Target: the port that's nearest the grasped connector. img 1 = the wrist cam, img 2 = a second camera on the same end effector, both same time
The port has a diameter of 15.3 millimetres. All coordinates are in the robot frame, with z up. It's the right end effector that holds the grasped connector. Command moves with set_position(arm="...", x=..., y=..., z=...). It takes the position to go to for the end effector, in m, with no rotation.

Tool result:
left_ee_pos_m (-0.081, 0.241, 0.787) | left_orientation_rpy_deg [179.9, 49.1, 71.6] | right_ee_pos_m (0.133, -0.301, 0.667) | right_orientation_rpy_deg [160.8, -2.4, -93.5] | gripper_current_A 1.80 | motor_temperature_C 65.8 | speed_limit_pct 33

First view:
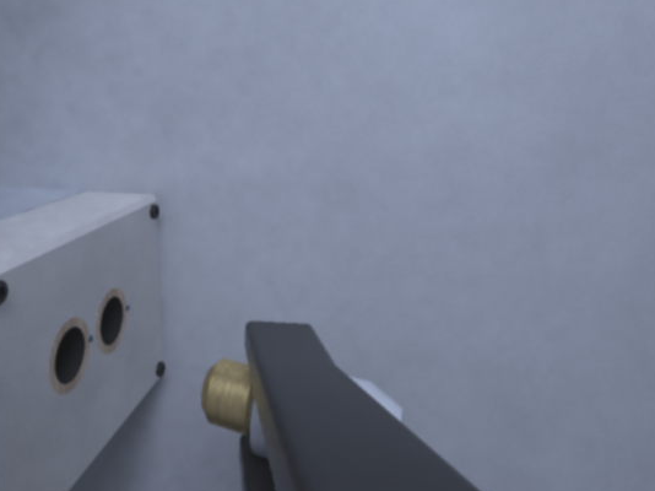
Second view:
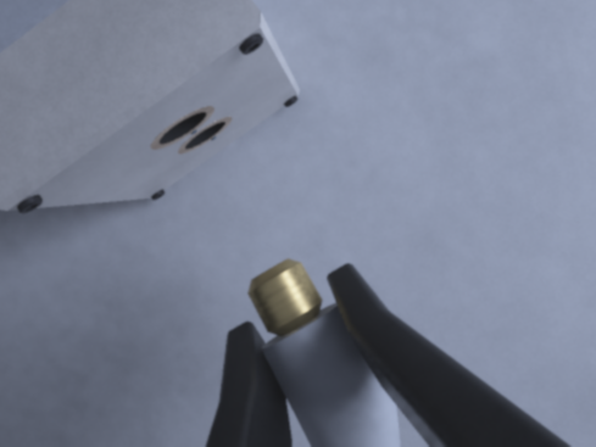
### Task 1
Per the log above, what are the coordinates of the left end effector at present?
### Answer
(-0.081, 0.241, 0.787)

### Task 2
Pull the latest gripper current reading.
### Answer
1.80 A

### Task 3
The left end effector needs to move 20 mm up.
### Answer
set_position(arm="left", x=-0.081, y=0.241, z=0.807)
